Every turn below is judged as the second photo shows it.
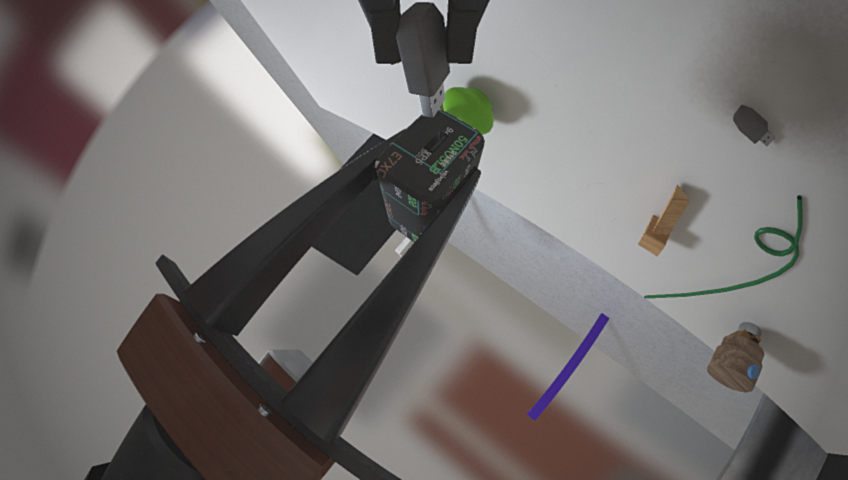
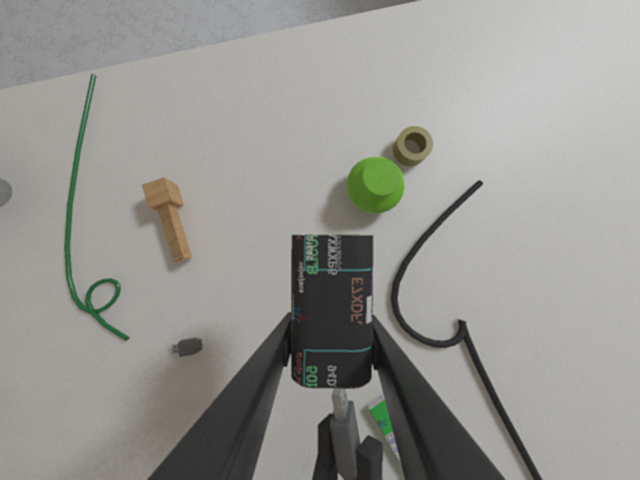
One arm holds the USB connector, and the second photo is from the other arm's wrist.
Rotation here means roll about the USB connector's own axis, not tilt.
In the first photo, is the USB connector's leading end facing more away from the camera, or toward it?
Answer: away
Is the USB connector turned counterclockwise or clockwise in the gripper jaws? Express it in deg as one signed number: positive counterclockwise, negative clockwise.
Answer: +25
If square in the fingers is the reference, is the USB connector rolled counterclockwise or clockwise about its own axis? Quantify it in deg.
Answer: counterclockwise, 25 deg
